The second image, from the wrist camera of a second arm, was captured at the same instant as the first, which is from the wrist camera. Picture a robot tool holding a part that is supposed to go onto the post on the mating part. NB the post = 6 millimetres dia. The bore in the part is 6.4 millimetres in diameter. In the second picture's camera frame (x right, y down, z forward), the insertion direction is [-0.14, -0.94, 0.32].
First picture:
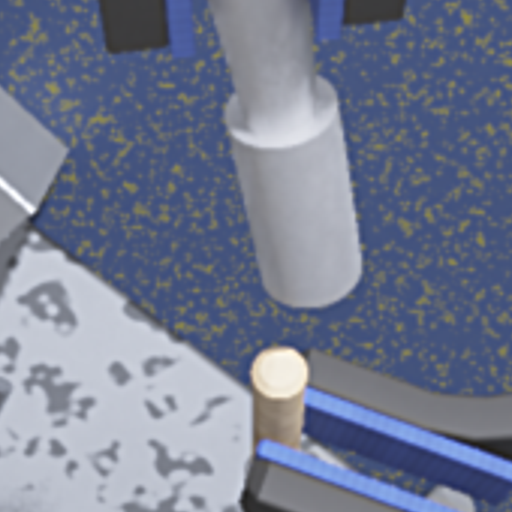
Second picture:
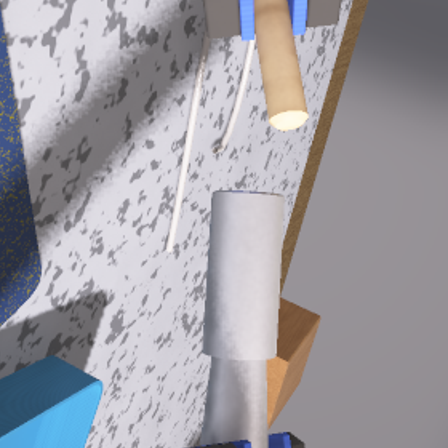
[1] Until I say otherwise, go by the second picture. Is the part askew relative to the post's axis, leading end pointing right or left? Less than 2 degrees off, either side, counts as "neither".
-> right
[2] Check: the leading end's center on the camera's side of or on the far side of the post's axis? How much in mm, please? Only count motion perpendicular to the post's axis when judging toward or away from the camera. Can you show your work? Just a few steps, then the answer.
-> The second picture: leading end at (248, 193), post at (289, 124)
The first picture: leading end at (311, 270), post at (279, 369)
Let g be the gap along the axis, d the offset away from the second picture's camera, and s the offset to the right in the second picture
s ≈ -7.6 mm
In the second picture it looks 8.8 mm out along the axis: 0.93 g + 0.37 d + 0.01 s = 8.8
In the first picture it looks 2.8 mm across the axis (right is positive): -0.98 d - 0.21 s = 2.8
Solving: g = 10.0 mm, d = -1.2 mm
=> camera's side, 1.2 mm
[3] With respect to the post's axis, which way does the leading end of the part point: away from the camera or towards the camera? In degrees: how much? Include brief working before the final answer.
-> If it were straight, the part would be seen about 73° from end-on
It's seen about 86° from end-on
Its back end leans 86 - 73 = 13° away from the camera, so its leading end points towards the camera
=> towards, 13 degrees
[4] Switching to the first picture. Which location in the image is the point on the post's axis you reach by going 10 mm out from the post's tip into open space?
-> (281, 332)
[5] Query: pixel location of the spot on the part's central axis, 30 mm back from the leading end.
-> (269, 48)
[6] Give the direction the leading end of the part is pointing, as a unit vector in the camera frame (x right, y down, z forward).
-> [0.18, 0.65, 0.74]
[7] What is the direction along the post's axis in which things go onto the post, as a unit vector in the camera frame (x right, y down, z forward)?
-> [0.02, 0.43, 0.90]
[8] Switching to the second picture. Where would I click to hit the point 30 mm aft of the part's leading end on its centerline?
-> (236, 404)
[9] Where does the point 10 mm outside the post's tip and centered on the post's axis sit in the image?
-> (300, 187)
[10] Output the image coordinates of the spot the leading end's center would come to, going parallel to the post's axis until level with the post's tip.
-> (239, 129)
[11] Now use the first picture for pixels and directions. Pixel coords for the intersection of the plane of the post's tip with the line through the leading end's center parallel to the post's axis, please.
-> (308, 311)
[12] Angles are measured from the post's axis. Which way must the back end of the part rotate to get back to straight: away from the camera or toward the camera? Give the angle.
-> Toward the camera, 14°
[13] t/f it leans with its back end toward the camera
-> false
